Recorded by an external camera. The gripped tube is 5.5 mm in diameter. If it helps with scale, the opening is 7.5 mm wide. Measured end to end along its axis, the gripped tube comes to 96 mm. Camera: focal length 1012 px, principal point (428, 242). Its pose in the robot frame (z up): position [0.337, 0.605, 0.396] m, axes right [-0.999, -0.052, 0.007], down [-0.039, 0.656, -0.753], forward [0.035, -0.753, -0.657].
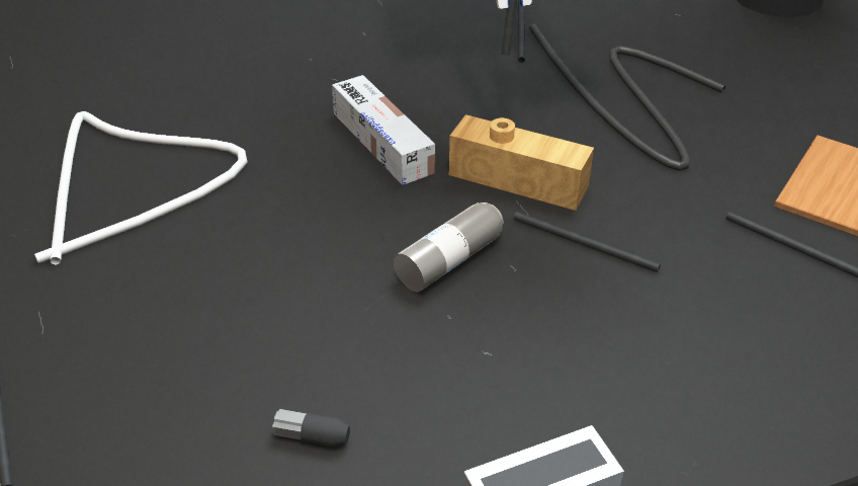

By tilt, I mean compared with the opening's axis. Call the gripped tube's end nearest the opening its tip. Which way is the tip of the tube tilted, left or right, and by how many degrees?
Left, 3 degrees

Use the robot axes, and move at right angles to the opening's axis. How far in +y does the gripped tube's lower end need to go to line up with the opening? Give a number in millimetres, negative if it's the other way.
+3.6

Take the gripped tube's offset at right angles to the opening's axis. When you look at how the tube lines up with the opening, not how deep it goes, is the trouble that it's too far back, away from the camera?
Yes

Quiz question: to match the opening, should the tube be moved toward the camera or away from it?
Toward it

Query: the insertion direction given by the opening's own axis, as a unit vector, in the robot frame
[0.00, 0.00, -1.00]

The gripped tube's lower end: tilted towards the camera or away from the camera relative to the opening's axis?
towards

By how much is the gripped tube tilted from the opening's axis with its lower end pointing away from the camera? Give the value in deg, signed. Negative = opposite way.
-19

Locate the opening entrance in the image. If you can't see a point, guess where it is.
(502, 125)

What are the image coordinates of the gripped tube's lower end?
(505, 54)

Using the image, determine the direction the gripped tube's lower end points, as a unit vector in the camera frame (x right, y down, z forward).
[-0.09, 0.92, 0.38]

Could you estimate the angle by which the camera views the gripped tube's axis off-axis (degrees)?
78 degrees

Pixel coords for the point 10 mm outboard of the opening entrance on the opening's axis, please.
(503, 112)

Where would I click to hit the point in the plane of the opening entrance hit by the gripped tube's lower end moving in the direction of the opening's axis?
(501, 121)
